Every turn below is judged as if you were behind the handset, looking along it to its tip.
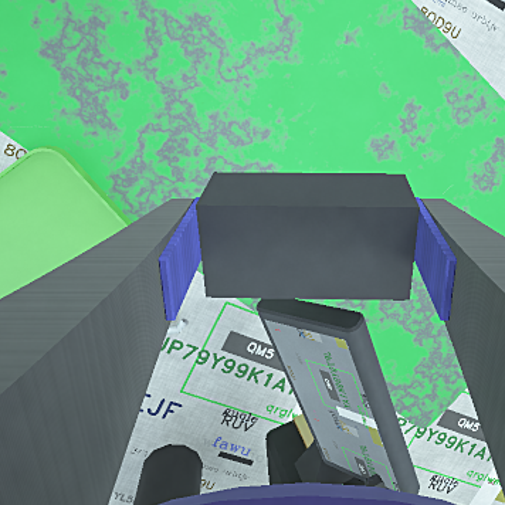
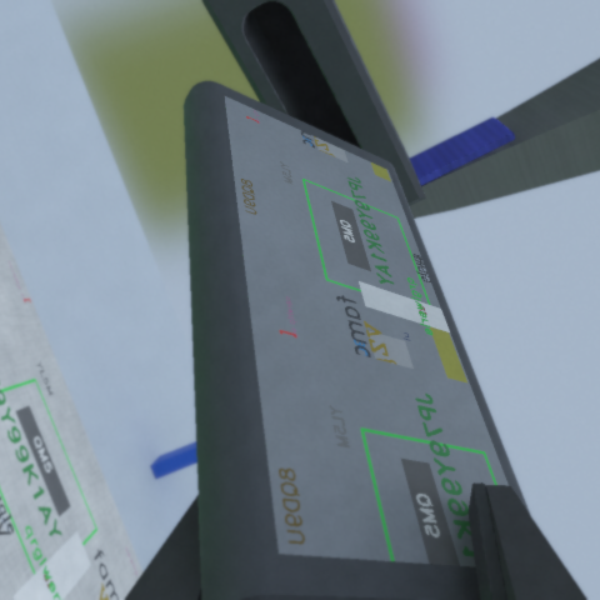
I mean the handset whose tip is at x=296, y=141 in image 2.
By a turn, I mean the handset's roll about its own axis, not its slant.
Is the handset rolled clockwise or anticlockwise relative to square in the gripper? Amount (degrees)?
33 deg clockwise
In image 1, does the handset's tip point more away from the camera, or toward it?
Toward
